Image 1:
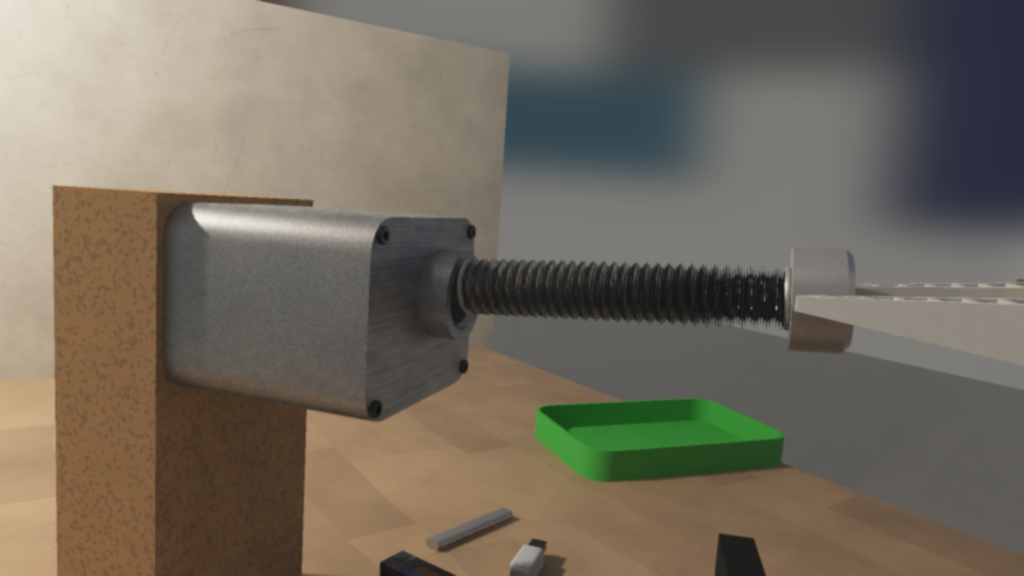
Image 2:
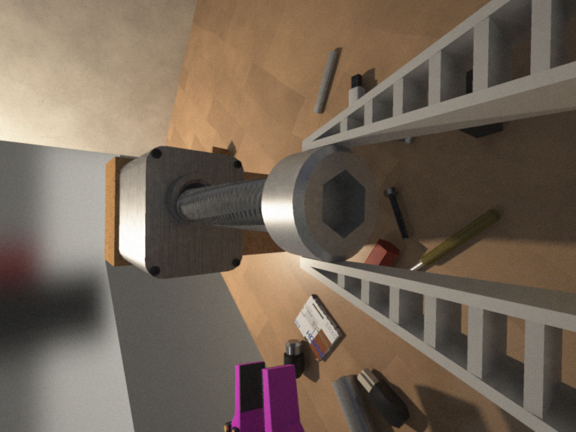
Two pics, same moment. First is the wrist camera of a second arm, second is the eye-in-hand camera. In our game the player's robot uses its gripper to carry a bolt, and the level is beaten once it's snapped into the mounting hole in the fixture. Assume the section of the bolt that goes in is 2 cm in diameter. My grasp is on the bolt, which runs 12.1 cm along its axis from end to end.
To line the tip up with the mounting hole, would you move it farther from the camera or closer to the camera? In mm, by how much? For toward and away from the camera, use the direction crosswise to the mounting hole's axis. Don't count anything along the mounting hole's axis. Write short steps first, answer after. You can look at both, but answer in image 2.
Image 2: tip at (193, 205), mounting hole at (198, 199)
Image 1: tip at (467, 286), mounting hole at (464, 296)
Let g be the gap along the axis, d the offset away from image 2's camera, and s the offset downward in image 2
s ≈ 3.5 mm
In image 2 it looks -3.3 mm out along the axis: 0.39 g + 0.92 d - 0.02 s = -3.3
In image 1 it looks 0.6 mm out along the axis: 0.92 g + 0.09 d - 0.38 s = 0.6
Solving: g = 2.5 mm, d = -4.6 mm
So: farther, 4.6 mm
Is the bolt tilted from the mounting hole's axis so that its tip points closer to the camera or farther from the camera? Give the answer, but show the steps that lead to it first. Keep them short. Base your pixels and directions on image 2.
Tip at (193, 205)
50 mm back along its center line: (229, 205)
If it were straight, that would be at (235, 204)
The difference has a component of 6.2 px closer to the camera
At about 1.95 px/mm, that's 6.2 / 1.95 = 3.2 mm
Its back end leans asin(3.2 / 50) = 4° that way, so its tip points farther from the camera
So: farther
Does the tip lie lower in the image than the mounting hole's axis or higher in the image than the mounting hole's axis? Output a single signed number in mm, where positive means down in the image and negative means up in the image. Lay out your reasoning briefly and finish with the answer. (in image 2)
Tip at (193, 205), mounting hole at (198, 199)
Gap along the axis ≈ 2.5 mm
Pushed straight in, it lands at (191, 205)
Its miss has a component of 5.8 px down in the image
Scale that way ≈ 1.67 px/mm
Offset = 5.8 / 1.67 = 3.5 mm
So: +3.5
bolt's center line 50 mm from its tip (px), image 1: (608, 291)
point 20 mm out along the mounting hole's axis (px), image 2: (213, 198)
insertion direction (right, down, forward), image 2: [-0.63, -0.02, 0.77]
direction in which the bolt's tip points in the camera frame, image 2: [-0.58, -0.02, 0.81]
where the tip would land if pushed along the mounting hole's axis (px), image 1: (461, 285)
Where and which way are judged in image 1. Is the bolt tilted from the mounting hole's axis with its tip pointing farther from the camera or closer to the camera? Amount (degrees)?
farther, 1°
